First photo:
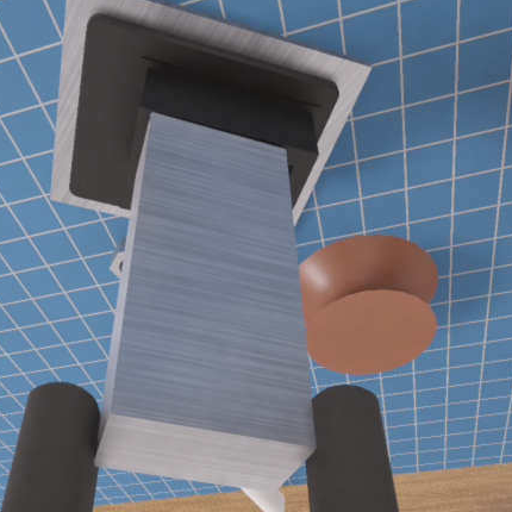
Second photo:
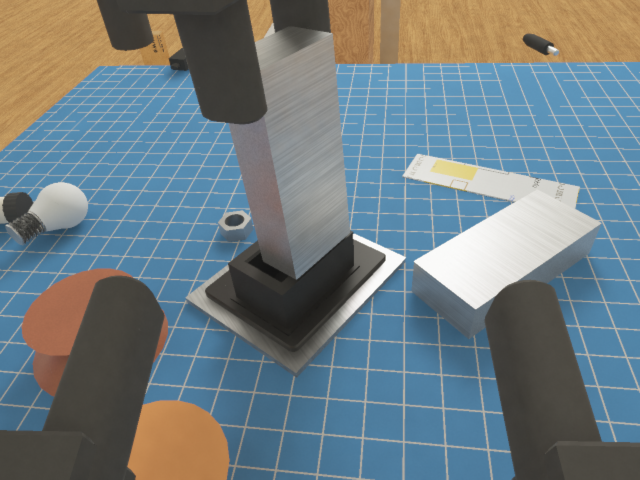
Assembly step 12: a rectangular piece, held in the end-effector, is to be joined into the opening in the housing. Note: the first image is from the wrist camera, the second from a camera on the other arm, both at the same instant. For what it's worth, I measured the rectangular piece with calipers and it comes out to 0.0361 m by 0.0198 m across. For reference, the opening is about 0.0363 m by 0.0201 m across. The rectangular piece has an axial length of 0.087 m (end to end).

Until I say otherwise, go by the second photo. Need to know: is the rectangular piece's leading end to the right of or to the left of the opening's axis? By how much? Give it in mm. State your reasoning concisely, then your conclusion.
Tip at (307, 246), opening at (292, 247)
Gap along the axis ≈ 1.0 mm
Pushed straight in, it lands at (307, 248)
Its miss has a component of 15.3 px right
Scale that way ≈ 2.25 px/mm
Offset = 15.3 / 2.25 = 6.8 mm
Answer: 6.8 mm right

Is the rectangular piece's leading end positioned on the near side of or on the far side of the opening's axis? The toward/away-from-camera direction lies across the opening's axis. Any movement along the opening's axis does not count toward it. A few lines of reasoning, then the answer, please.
The second photo: tip at (307, 246), opening at (292, 247)
The first photo: tip at (209, 162), opening at (214, 182)
Let g be the gap along the axis, d the offset away from the second photo's camera, and s the offset to the right in the second photo
s ≈ 6.8 mm
In the second photo it looks -0.7 mm out along the axis: 0.75 g + 0.66 d - 0.01 s = -0.7
In the first photo it looks -1.7 mm across the axis (right is positive): -0.86 d - 0.51 s = -1.7
Solving: g = 1.0 mm, d = -2.1 mm
Answer: near side

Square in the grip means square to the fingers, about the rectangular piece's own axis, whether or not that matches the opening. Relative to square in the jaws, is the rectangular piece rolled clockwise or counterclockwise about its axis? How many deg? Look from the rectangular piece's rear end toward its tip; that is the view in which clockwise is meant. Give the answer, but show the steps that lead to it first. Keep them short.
Across its tip, its midline runs from (279, 270) to (333, 225)
Square in the fingers, that would run from (289, 274) to (323, 222)
So it's rolled about 17° clockwise
Answer: 17° clockwise

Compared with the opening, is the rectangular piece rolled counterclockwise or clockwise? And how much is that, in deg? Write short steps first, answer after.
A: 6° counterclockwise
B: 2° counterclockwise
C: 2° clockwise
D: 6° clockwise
Across its tip, its midline runs from (279, 270) to (333, 225)
Matched to the opening, that would run from (280, 270) to (332, 224)
So it's rolled about 2° clockwise
Answer: C

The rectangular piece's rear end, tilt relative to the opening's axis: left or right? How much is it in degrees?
3° left

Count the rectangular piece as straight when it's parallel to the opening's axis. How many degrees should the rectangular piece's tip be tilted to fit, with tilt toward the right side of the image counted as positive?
-3°

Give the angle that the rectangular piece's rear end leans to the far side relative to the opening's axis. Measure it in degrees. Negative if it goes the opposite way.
1
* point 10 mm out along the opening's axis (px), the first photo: (214, 204)
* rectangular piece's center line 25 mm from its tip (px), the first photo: (207, 224)
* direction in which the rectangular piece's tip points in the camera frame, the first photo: [0.02, -0.79, 0.61]
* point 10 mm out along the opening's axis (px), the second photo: (289, 229)
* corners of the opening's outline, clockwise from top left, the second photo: (247, 261), (301, 218), (334, 233), (281, 280)
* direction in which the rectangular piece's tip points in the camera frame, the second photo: [0.10, 0.75, 0.65]
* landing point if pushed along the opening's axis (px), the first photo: (209, 160)

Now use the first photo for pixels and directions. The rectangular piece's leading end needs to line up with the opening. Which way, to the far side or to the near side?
far side

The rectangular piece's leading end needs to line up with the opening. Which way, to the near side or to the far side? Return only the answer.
far side
